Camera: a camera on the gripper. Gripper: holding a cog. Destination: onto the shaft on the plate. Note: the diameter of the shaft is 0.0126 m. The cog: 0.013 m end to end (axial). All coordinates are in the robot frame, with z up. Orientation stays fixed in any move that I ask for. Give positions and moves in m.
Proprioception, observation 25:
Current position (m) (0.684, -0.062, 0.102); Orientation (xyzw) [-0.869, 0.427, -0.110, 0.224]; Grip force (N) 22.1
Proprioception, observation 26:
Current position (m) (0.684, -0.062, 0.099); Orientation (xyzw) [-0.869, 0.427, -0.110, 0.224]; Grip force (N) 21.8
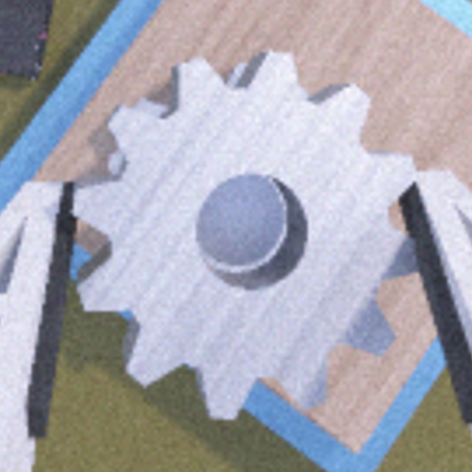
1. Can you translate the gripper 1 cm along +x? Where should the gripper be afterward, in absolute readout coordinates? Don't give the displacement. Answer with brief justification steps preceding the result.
Now at (0.684, -0.062, 0.099)
Move by (0.010, 0.000, 0.000)
x: 0.684 + 0.010 = 0.694
y: -0.062 + 0.000 = -0.062
z: 0.099 + 0.000 = 0.099
So: (0.694, -0.062, 0.099)
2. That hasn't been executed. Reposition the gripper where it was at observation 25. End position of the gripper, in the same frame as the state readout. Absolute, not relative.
(0.684, -0.062, 0.102)
